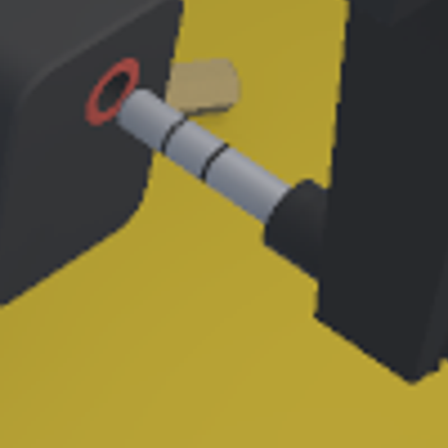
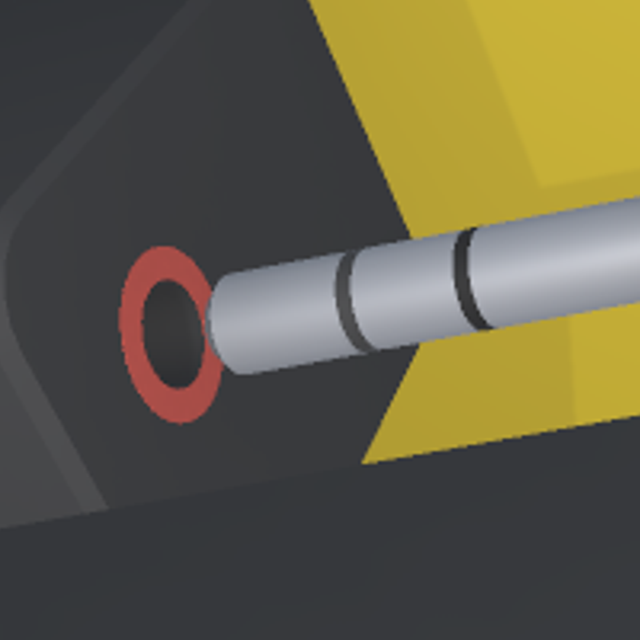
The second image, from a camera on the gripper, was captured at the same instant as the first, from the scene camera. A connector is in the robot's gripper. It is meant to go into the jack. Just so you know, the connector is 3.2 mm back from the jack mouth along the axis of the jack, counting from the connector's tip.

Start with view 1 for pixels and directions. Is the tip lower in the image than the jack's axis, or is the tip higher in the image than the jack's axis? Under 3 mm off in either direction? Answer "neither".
neither
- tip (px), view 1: (128, 104)
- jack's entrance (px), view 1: (112, 91)
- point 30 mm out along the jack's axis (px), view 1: (272, 199)
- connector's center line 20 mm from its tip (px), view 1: (234, 176)
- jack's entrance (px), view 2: (173, 334)
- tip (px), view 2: (224, 326)
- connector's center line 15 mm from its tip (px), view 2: (452, 284)
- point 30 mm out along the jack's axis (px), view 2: (633, 248)
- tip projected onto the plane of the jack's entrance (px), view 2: (176, 335)
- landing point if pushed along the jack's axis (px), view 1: (111, 93)
